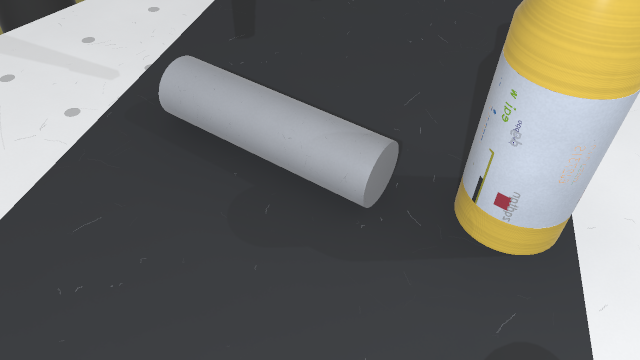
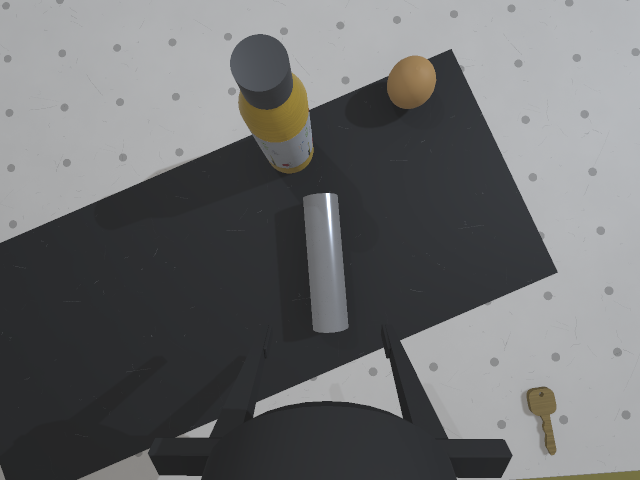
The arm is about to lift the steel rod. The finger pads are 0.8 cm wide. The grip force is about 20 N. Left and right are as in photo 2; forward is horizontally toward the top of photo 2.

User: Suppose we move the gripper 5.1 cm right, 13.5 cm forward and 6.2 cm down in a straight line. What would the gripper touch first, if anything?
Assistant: Nothing
